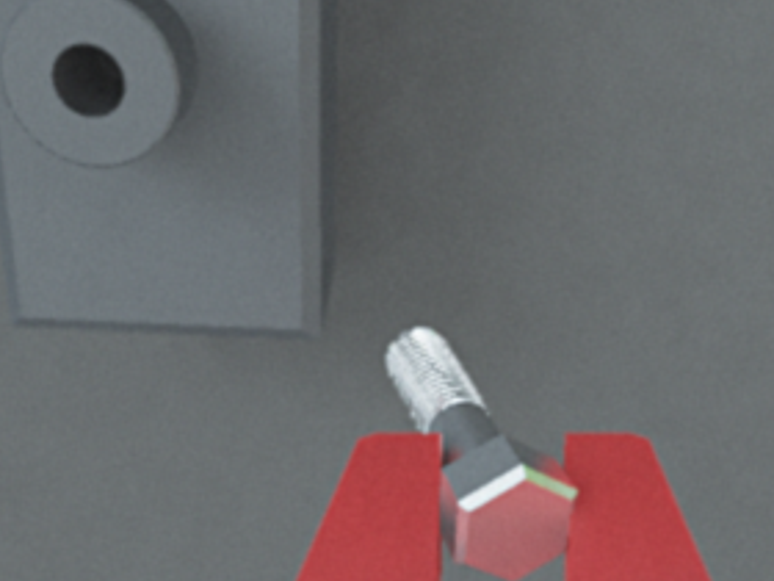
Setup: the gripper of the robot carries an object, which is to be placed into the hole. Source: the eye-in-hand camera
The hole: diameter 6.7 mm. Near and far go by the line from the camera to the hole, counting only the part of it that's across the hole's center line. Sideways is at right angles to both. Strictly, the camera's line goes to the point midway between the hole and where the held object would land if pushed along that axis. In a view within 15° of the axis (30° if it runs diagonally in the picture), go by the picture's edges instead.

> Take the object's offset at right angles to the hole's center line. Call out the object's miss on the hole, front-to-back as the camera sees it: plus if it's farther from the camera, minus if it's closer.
+7.8 mm
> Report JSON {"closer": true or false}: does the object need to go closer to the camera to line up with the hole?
{"closer": true}
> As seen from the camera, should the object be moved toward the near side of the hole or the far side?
near
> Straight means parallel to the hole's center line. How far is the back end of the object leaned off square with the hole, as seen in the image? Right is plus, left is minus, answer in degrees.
15°
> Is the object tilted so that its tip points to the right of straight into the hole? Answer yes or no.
no
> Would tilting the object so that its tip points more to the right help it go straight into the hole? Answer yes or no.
yes
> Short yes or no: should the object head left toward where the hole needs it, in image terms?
Yes
